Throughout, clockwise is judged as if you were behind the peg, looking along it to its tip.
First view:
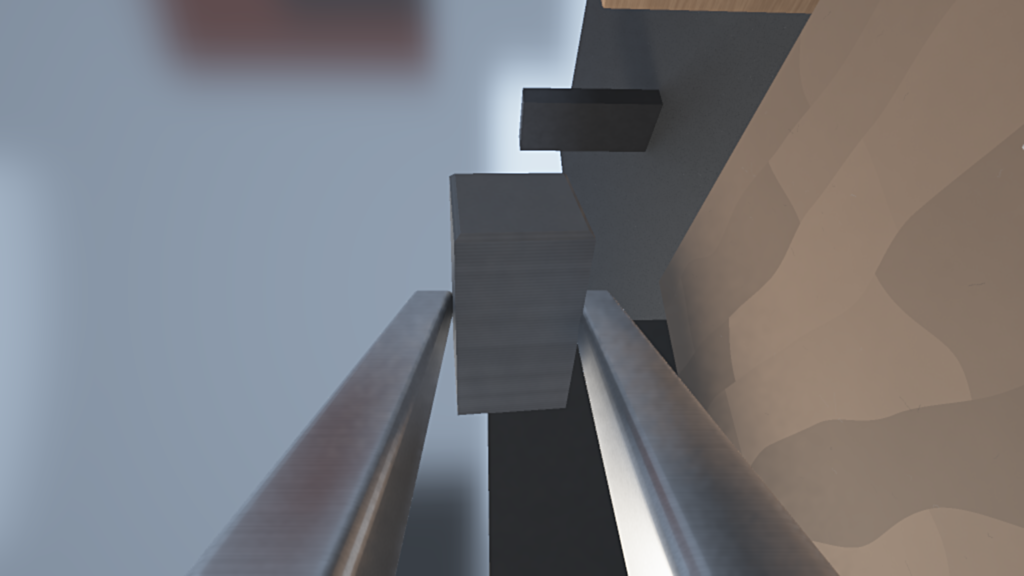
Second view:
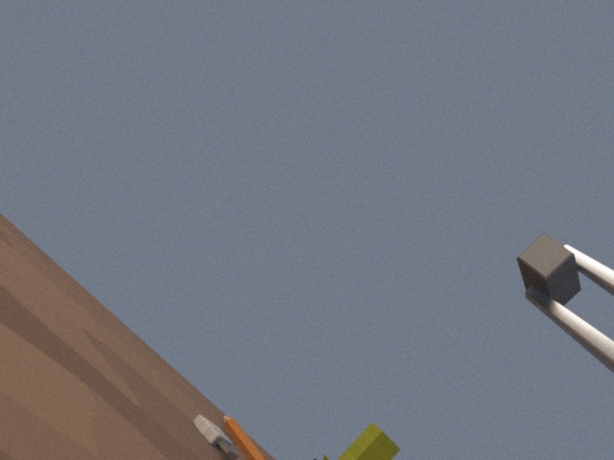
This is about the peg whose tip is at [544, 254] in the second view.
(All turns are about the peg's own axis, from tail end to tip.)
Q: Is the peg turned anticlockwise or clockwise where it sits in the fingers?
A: Anticlockwise
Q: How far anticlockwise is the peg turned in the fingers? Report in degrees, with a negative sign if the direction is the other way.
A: 7
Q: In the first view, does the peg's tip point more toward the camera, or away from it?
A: Away
